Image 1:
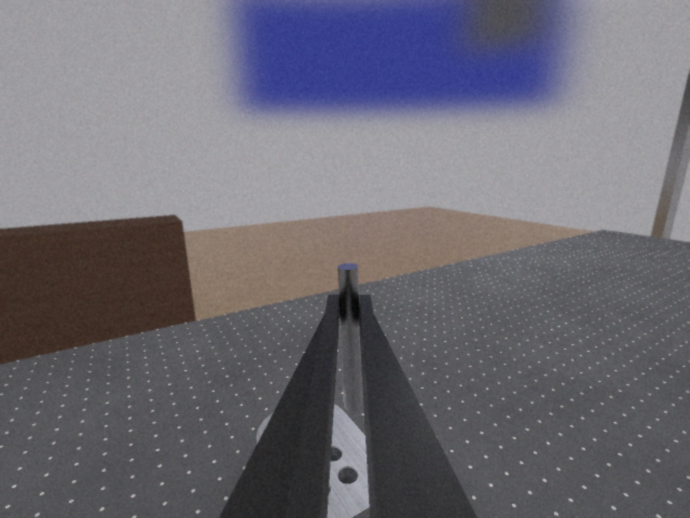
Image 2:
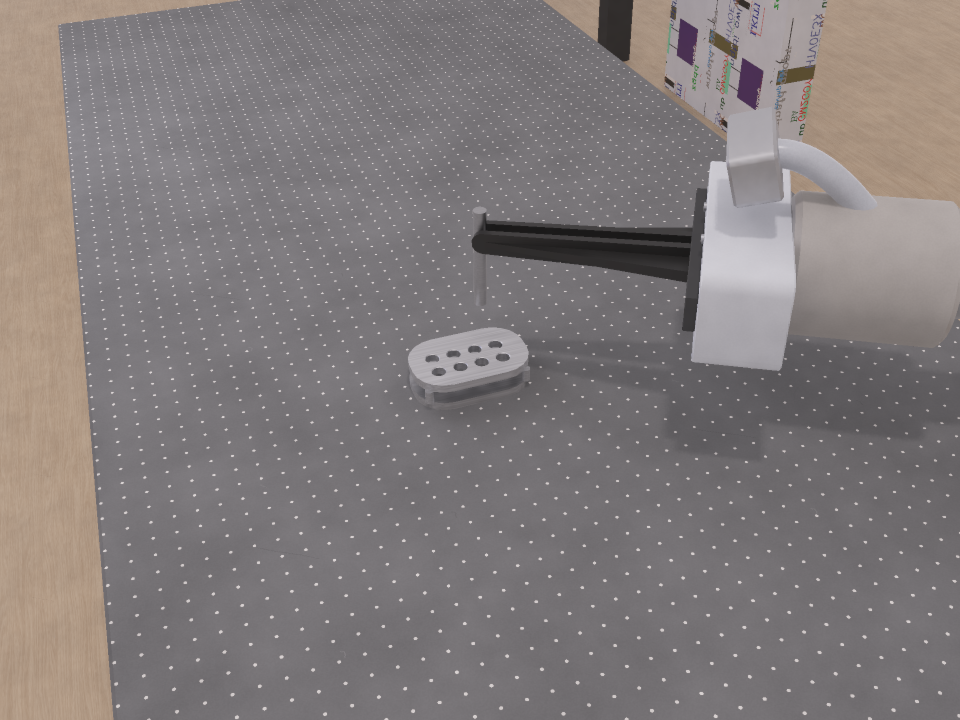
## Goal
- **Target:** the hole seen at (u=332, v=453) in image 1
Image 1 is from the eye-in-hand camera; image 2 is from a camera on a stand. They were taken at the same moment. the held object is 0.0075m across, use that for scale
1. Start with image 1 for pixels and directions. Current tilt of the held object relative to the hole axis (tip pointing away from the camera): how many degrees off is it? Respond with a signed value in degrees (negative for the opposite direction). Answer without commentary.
1
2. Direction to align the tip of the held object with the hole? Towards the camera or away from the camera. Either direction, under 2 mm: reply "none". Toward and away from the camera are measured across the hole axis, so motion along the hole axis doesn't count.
away
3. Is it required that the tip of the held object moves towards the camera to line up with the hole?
no
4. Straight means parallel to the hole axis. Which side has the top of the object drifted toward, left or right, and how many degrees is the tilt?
Left, 2°
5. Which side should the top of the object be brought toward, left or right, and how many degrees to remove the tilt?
Right, 2°
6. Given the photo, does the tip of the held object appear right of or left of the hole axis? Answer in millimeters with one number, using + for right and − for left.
8.8
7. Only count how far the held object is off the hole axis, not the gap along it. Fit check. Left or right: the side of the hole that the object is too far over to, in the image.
Right
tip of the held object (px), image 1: (352, 404)
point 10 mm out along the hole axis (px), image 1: (332, 434)
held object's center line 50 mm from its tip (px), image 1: (348, 293)
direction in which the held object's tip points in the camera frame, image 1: [0.03, 0.95, 0.30]
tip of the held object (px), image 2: (480, 302)
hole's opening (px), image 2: (474, 349)
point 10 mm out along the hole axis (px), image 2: (474, 335)
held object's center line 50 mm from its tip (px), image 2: (479, 227)
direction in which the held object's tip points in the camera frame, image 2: [0.01, 0.78, 0.63]
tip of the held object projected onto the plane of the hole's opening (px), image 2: (481, 340)
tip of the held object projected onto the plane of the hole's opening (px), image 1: (352, 457)
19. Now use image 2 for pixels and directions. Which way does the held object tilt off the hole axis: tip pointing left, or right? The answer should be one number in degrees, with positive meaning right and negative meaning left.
-1
